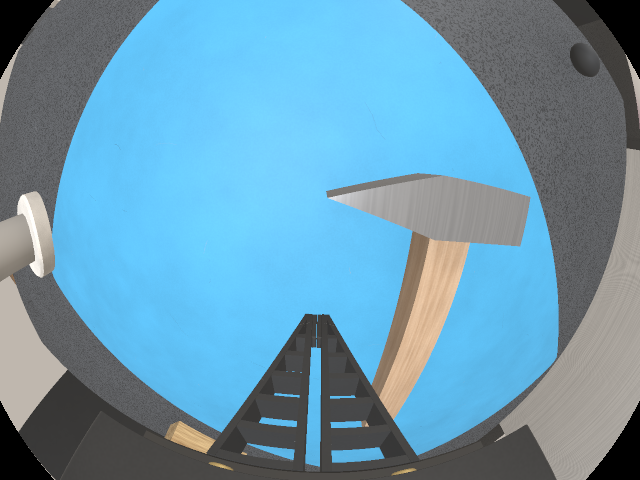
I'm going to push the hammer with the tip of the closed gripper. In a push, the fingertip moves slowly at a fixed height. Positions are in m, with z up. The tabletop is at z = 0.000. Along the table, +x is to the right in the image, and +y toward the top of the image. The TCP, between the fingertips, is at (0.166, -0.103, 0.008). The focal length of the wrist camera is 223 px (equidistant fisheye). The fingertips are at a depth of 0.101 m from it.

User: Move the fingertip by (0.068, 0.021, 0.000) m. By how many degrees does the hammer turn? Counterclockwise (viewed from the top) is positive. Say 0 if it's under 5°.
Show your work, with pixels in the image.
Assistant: The push goes from (317, 319) to (456, 276).
In the image, it goes mostly right.
The center of mass is at (450, 229). Projected to the push's height, it's at (446, 227).
The push's line passes below the center of mass.
Pushing right, below the center of mass, turns it counterclockwise.
Answer: 37

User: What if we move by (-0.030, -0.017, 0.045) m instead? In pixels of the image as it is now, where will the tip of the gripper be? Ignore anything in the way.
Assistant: (238, 414)

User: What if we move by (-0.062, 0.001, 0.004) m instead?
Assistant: (196, 314)
